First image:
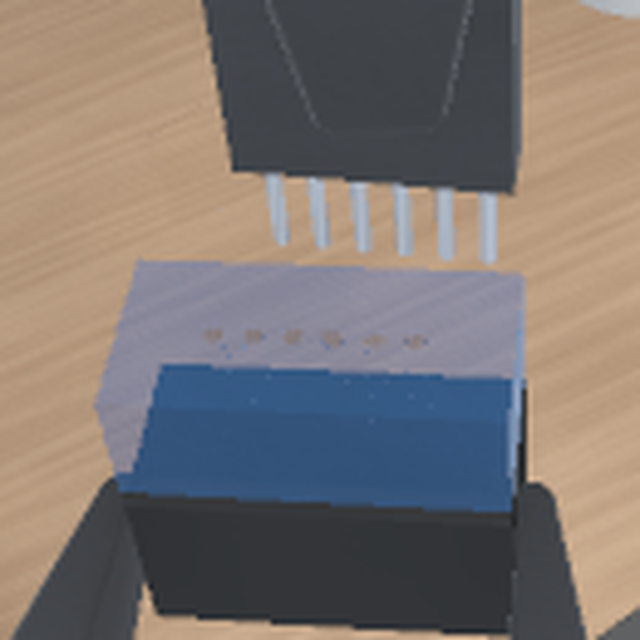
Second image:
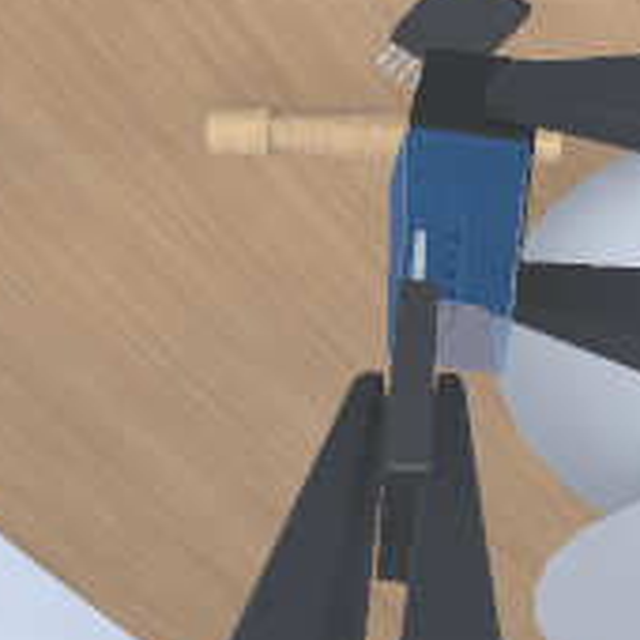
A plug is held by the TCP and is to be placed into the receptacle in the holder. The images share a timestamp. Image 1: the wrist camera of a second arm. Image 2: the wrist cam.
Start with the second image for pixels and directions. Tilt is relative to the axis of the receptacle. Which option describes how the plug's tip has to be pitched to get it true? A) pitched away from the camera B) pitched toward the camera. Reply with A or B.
B
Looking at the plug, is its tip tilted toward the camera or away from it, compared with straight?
away
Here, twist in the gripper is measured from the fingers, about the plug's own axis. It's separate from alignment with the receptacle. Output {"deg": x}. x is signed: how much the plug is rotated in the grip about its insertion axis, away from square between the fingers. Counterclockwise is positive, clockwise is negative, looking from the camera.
{"deg": -10}
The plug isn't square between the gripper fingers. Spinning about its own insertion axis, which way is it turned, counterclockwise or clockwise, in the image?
clockwise
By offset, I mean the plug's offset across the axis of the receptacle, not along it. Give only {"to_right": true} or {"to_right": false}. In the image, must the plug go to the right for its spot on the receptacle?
{"to_right": true}
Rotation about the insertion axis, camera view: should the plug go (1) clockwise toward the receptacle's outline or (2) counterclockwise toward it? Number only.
2
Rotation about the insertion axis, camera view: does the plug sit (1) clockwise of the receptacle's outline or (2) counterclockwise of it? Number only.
1
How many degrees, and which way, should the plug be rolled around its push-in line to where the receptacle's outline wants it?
3° counterclockwise.
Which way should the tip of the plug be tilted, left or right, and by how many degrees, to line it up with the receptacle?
Right, 6 degrees
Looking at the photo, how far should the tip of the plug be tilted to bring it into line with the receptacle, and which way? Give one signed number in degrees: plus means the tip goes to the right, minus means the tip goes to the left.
6°
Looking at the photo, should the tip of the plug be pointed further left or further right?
It should be pointed further right.
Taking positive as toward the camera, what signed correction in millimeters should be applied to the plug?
-4.1 mm
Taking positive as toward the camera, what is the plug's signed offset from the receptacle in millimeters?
+4.1 mm
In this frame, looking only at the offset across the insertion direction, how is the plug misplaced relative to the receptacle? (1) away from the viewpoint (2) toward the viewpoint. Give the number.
2
